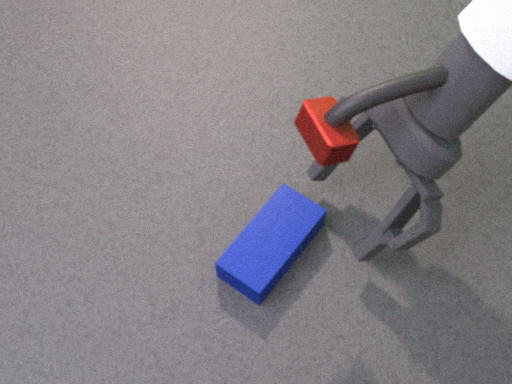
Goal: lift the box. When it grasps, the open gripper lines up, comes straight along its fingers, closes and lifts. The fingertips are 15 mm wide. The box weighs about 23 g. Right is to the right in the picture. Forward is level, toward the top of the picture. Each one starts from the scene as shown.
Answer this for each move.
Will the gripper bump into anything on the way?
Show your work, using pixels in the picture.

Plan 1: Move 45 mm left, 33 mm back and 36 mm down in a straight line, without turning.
Path of the gripper's tip: [337, 214] to [280, 271]
Height above the table: 21 mm to -15 mm
After 19 mm, a finger hits the box at [295, 197].
Answer: Yes

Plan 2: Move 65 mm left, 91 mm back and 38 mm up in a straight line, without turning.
Path of the gripper's tip: [337, 214] to [255, 302]
Height above the table: 21 mm to 59 mm
Nothing is in the way.
Answer: No
